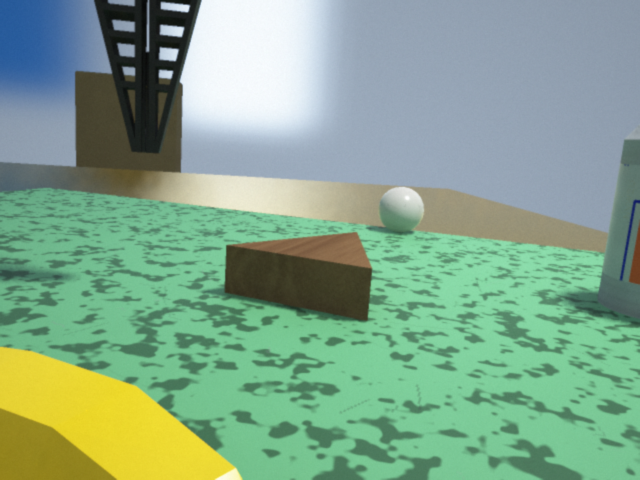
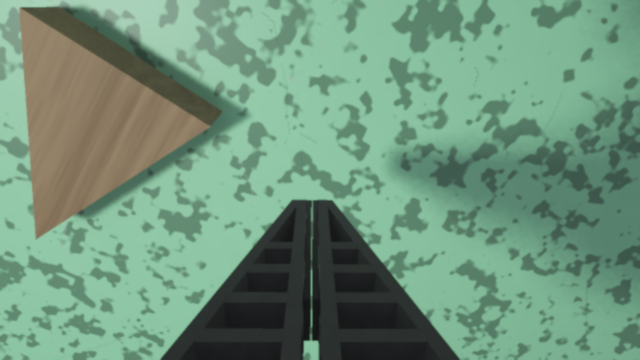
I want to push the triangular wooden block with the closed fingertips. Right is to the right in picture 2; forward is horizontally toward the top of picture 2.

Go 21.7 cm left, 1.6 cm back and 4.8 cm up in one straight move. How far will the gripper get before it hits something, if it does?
All the way
